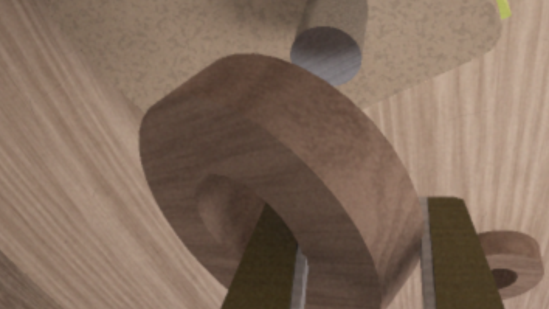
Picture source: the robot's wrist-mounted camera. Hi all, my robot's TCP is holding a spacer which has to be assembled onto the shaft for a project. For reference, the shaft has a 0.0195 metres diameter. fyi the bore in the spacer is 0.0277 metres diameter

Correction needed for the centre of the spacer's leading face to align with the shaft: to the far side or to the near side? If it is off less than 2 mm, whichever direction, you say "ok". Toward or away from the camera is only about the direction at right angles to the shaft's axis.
ok
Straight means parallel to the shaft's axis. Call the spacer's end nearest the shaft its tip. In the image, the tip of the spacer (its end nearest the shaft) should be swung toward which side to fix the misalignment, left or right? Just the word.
left
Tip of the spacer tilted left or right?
Right
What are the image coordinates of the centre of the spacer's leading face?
(295, 183)
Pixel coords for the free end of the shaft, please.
(325, 57)
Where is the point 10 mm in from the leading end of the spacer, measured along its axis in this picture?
(265, 213)
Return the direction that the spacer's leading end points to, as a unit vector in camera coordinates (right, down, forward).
[0.53, -0.60, 0.60]
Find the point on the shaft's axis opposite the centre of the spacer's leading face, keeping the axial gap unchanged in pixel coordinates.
(297, 180)
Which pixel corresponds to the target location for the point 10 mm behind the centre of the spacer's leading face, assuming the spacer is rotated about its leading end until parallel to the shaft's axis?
(287, 219)
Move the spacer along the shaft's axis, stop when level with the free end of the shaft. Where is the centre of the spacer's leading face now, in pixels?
(323, 60)
